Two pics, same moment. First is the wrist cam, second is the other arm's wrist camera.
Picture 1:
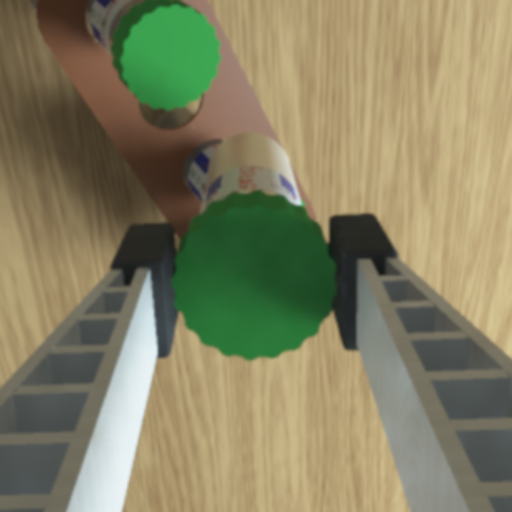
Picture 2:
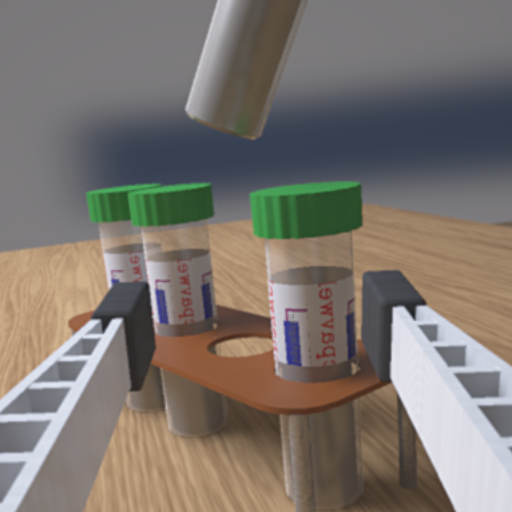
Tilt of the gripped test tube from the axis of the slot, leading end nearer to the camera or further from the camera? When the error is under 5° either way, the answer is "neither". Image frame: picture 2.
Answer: further

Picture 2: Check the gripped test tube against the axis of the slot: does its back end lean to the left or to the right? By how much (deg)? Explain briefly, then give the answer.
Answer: Leading end at (222, 125)
30 mm back along its center line: (258, 14)
If it were straight, that would be at (210, 9)
The difference has a component of 46.5 px to the right
At about 3.76 px/mm, that's 46.5 / 3.76 = 12.4 mm
Its back end leans asin(12.4 / 30) = 24° that way, so its leading end points to the left
=> 24° right

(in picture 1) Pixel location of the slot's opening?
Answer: (171, 98)

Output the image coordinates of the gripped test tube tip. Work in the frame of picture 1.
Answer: (249, 172)

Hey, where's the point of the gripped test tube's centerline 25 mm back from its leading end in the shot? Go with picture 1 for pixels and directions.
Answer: (250, 195)

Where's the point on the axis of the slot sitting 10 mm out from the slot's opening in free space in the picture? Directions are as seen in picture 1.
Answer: (181, 107)

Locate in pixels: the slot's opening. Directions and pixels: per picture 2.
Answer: (243, 344)

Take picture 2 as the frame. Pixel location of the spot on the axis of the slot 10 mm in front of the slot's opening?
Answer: (240, 313)

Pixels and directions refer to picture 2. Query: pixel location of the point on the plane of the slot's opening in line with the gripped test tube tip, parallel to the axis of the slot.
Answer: (243, 345)

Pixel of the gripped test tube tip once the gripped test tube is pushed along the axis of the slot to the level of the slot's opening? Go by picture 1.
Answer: (171, 95)
